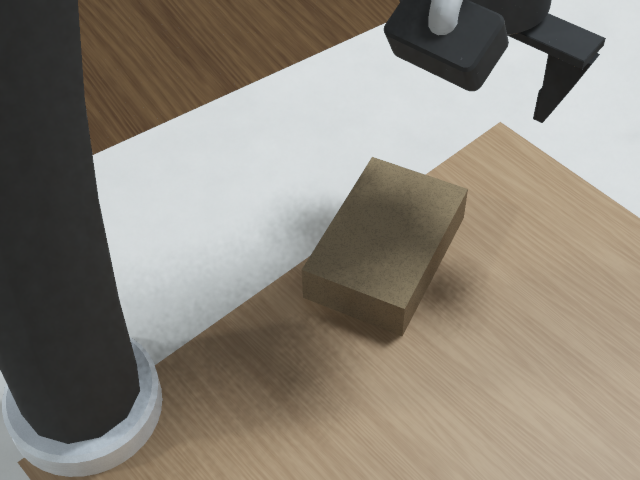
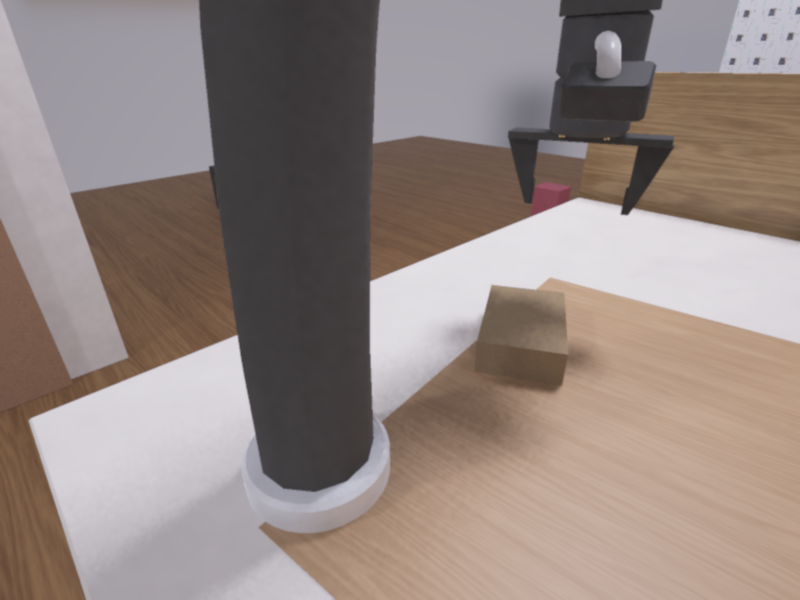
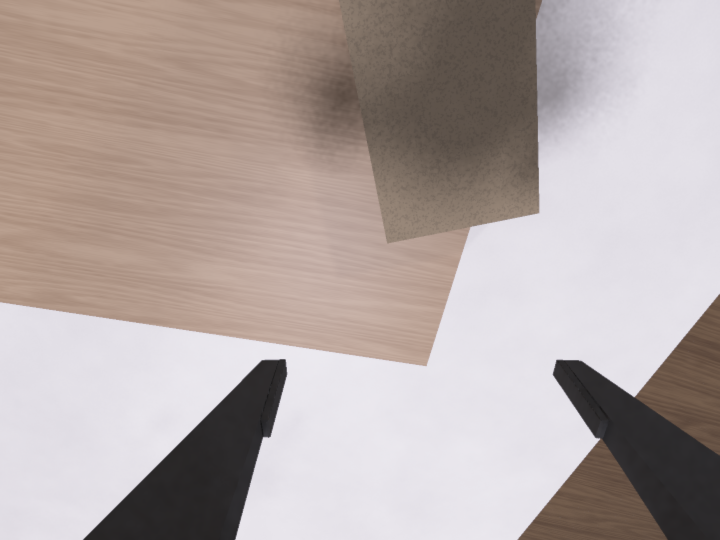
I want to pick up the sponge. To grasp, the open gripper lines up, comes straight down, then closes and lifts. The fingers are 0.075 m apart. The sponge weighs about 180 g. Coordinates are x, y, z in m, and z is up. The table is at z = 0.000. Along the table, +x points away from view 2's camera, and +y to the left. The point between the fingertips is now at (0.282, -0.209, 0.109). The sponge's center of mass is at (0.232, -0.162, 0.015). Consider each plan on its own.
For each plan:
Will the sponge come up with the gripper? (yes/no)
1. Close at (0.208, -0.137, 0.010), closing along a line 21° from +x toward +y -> no
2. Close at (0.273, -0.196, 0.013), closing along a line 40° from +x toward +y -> no
